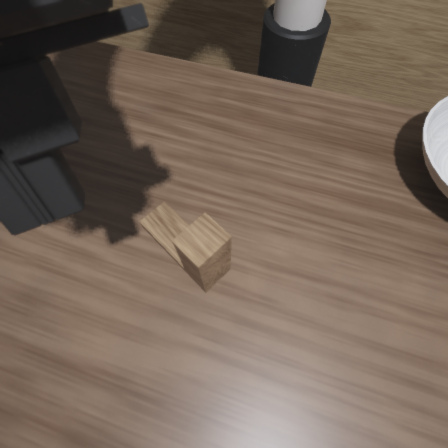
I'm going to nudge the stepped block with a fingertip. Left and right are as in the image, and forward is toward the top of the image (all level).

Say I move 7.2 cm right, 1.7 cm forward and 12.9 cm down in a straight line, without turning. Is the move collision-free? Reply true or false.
false
